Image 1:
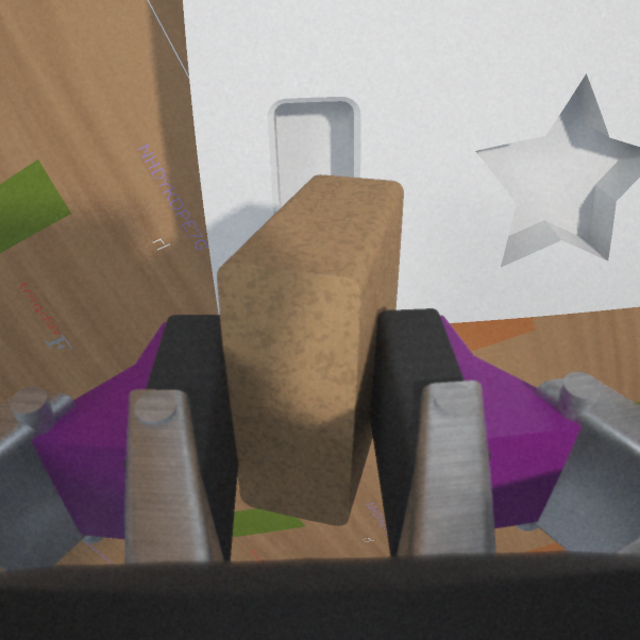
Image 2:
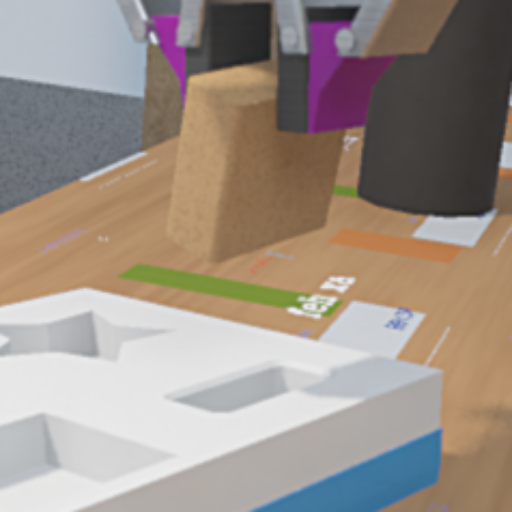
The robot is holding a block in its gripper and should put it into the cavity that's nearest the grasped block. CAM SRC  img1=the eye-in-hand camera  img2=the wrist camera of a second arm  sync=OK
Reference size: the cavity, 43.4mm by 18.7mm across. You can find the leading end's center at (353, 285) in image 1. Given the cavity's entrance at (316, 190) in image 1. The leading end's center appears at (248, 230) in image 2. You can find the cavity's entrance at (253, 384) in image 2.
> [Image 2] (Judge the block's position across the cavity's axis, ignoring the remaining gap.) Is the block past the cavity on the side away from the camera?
Yes

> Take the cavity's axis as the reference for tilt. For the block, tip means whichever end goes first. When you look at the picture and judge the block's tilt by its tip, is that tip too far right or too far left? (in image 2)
The tip is too far left.

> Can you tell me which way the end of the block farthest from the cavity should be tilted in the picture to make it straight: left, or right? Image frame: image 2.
Left

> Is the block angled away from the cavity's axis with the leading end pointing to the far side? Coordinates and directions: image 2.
Yes

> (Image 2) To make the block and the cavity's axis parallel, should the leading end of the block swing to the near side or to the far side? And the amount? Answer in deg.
Near side, 16°

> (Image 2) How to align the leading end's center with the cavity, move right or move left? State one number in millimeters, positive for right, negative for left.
+1.4
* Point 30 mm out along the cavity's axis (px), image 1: (321, 249)
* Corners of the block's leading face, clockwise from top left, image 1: (309, 173), (404, 181), (389, 380), (310, 368)
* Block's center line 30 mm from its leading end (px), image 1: (307, 378)
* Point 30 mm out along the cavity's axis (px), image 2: (253, 265)
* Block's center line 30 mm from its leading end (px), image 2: (269, 113)
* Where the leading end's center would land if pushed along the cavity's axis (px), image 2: (247, 376)
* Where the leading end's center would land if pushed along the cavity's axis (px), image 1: (338, 204)

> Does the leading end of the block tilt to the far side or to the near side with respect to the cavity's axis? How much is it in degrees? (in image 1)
Far side, 8°
